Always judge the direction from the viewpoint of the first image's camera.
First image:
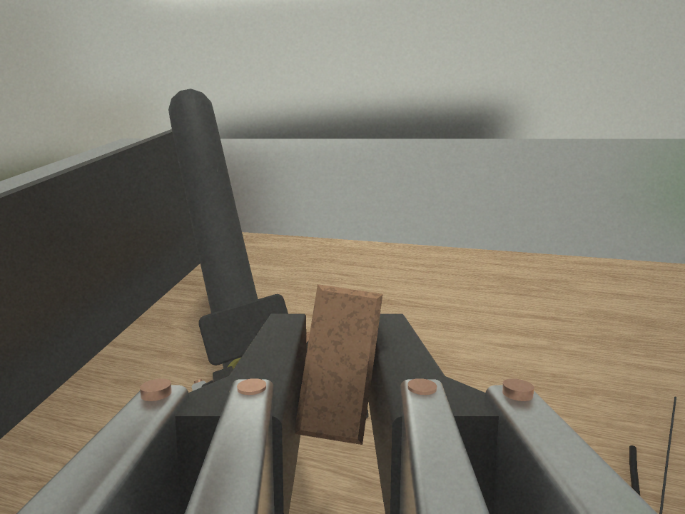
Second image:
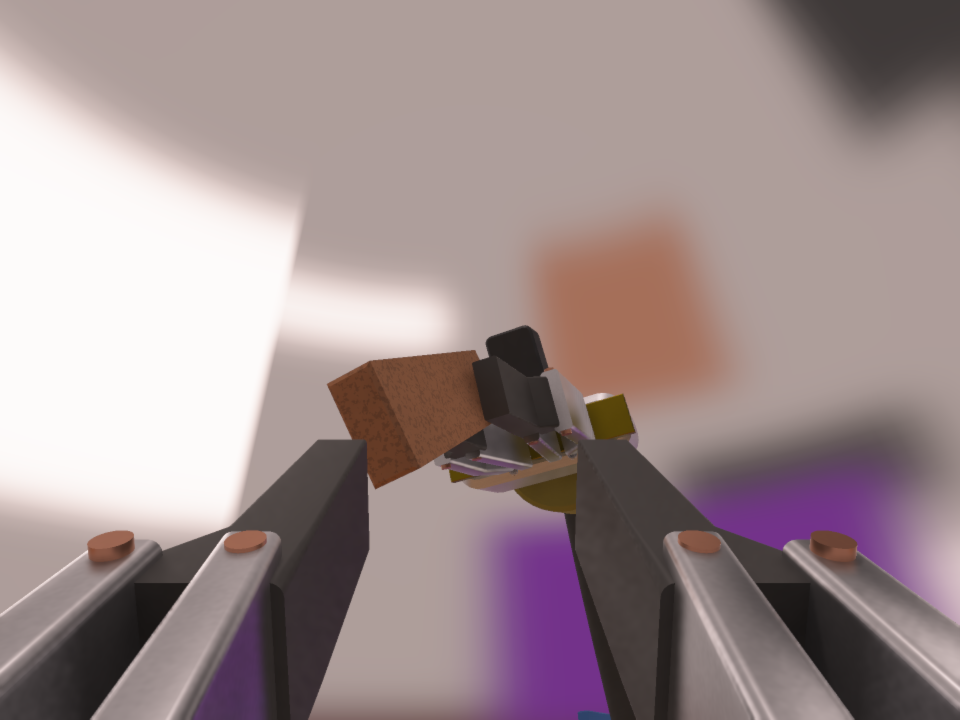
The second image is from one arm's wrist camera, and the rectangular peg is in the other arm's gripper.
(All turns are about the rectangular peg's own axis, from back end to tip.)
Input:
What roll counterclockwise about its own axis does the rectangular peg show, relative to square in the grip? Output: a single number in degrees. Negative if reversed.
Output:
-9
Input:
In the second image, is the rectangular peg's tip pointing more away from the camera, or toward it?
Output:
Toward
